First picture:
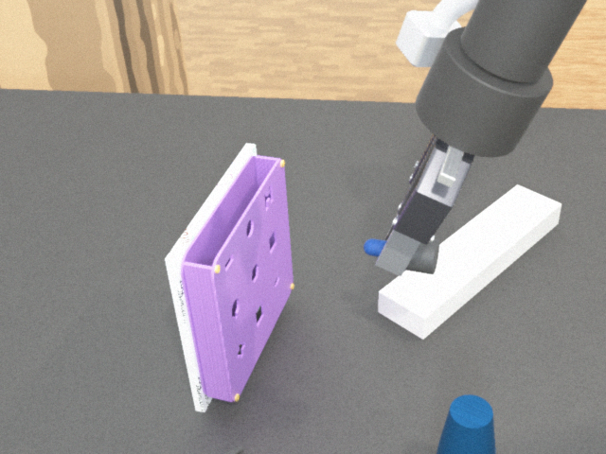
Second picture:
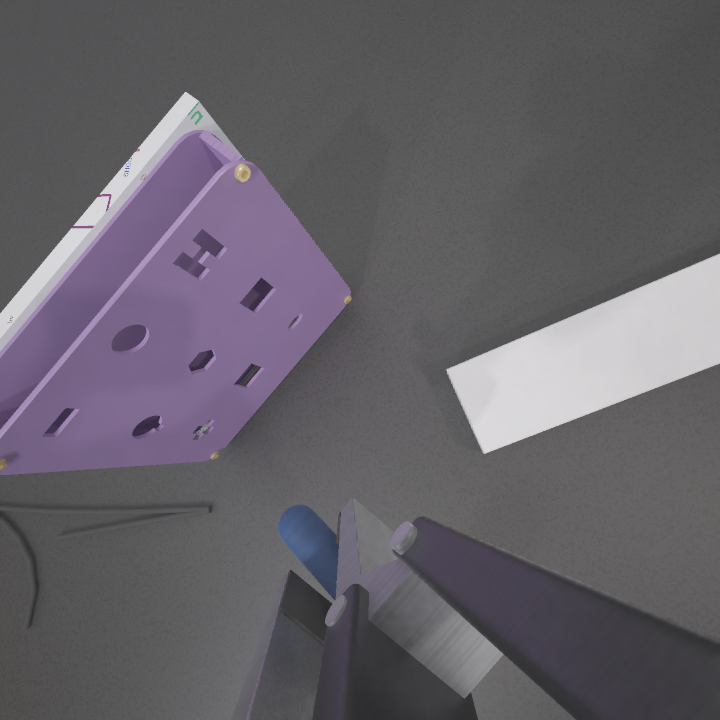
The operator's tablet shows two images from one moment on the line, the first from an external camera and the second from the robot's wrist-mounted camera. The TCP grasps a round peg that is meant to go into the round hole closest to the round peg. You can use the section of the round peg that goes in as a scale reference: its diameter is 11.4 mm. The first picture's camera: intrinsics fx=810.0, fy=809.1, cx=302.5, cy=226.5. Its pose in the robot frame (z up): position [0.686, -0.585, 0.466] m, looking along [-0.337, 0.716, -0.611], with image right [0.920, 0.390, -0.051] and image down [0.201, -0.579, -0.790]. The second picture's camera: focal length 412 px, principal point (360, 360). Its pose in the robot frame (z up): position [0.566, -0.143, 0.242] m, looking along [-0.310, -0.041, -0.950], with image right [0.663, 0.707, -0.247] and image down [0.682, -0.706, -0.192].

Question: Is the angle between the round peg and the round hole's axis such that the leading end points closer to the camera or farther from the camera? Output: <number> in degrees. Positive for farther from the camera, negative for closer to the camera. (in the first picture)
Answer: 0

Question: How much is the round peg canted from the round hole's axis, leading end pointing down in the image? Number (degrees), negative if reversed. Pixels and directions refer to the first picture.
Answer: 0

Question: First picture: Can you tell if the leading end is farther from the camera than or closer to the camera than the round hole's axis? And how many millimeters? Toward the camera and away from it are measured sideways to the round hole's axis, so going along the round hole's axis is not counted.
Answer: Closer, 0.2 mm

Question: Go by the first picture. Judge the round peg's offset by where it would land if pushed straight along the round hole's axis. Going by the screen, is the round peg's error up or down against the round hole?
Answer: The error is up on the screen.

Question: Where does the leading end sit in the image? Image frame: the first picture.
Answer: (364, 245)

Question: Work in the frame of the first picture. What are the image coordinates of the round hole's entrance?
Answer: (250, 228)

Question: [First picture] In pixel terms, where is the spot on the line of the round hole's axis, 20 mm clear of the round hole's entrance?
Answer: (277, 232)

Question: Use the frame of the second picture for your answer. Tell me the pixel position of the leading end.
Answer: (285, 511)

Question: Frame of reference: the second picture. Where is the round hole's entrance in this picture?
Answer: (130, 339)

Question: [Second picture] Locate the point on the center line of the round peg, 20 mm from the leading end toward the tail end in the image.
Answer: (334, 565)

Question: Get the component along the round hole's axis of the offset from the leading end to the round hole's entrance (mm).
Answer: 80.7 mm

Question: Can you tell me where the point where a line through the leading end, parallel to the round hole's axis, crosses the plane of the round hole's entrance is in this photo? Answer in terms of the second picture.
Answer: (129, 338)

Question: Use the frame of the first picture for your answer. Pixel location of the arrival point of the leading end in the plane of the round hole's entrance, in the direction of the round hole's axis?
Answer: (250, 227)
